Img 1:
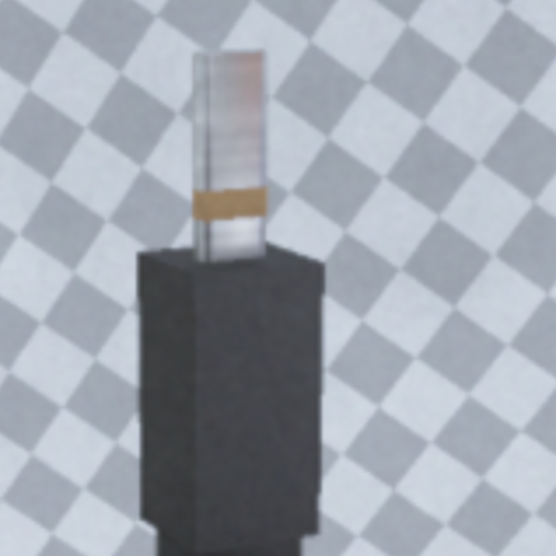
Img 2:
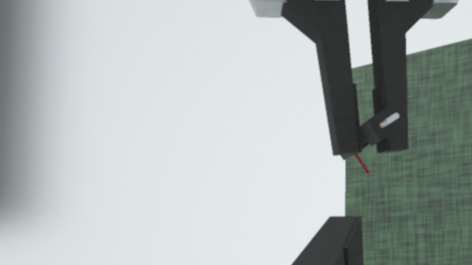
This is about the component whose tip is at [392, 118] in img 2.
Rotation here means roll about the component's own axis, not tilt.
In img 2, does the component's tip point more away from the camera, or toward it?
toward

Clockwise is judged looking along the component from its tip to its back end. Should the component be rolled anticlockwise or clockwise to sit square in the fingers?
clockwise

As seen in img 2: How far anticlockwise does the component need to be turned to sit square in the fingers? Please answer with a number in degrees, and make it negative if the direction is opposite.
-29
